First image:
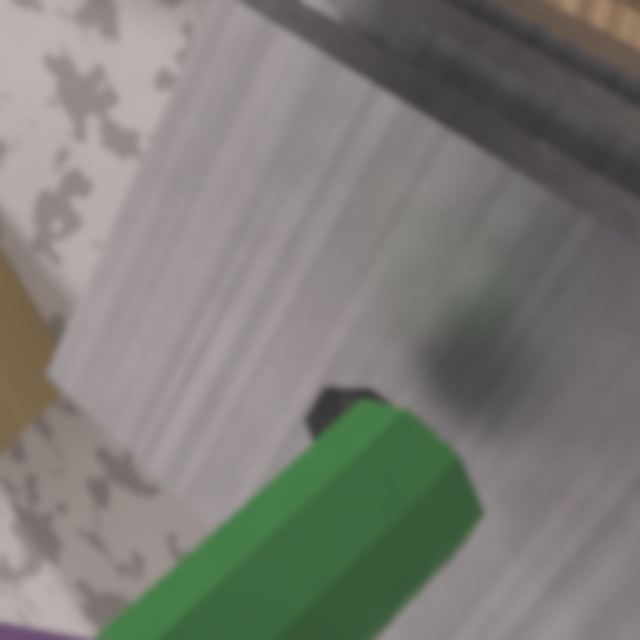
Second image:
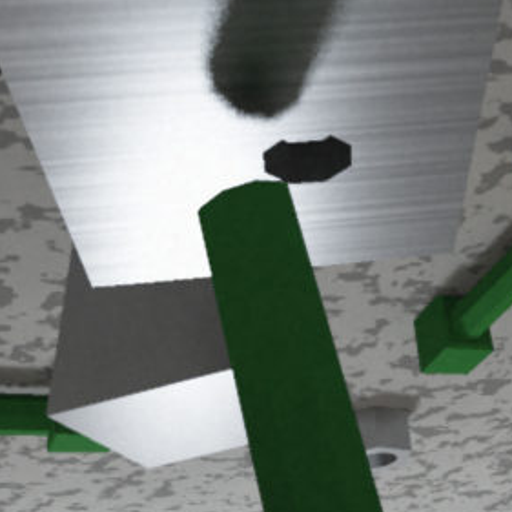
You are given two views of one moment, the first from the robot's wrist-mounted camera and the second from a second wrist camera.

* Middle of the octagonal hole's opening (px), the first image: (371,448)
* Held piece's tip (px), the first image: (417,464)
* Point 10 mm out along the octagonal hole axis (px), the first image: (324,520)
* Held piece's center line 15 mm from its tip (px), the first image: (293,585)
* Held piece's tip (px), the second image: (243,199)
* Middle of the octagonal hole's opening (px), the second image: (307,159)
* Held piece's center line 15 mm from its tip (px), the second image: (278,335)
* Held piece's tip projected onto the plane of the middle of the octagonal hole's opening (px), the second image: (243,149)
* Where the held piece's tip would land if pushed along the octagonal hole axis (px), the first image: (444,418)
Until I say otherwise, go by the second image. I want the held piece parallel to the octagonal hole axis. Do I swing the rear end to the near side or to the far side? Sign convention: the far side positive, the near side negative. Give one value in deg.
-9
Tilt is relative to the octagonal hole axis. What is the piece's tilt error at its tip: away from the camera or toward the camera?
The tip is off by 9° toward the camera.
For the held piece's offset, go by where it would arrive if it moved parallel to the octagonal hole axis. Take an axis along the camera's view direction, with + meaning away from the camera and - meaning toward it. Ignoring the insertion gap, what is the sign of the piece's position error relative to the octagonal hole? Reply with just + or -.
-
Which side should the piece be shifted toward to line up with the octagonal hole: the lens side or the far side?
the far side
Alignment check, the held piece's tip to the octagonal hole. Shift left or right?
Right
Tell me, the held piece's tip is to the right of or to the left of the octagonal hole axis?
Left
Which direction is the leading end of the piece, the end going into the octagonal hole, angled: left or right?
left
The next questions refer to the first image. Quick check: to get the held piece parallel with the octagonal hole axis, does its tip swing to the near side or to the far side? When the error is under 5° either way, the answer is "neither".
Far side
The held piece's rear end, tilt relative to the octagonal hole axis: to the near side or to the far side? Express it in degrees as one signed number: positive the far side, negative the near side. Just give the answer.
13
